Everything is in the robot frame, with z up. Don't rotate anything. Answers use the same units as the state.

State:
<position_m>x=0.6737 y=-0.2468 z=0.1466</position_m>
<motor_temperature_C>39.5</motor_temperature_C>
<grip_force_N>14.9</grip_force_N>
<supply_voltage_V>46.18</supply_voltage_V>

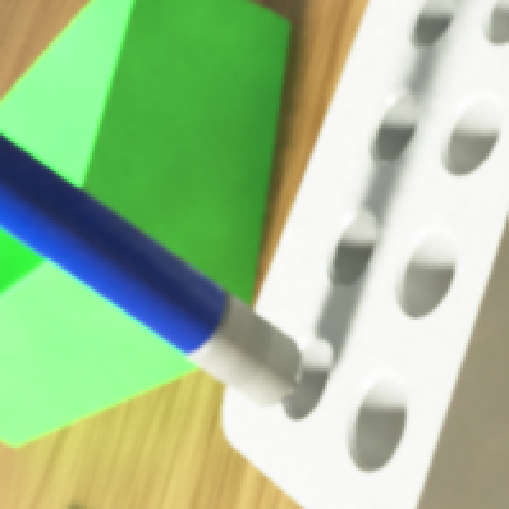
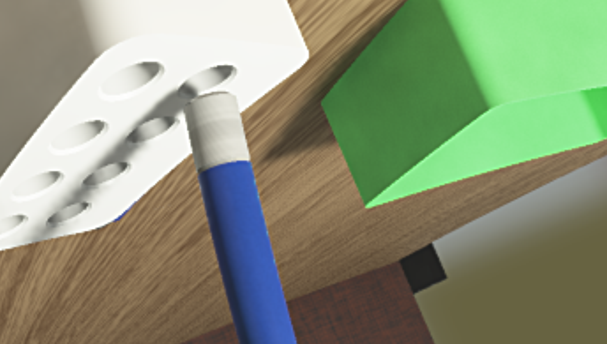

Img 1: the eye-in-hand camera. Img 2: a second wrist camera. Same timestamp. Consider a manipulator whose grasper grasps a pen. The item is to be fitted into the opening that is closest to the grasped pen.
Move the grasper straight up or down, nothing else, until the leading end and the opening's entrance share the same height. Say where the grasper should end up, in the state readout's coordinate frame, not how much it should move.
x=0.6737 y=-0.2468 z=0.1415

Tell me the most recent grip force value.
14.9 N

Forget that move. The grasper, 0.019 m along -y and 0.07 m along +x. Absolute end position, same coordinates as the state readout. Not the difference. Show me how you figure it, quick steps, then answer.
Now at x=0.6737 y=-0.2468 z=0.1466
Move by x=0.0700 y=-0.0190 z=0.0000
x: 0.6737 + 0.0700 = 0.7437
y: -0.2468 - 0.0190 = -0.2658
z: 0.1466 + 0.0000 = 0.1466
Answer: x=0.7437 y=-0.2658 z=0.1466
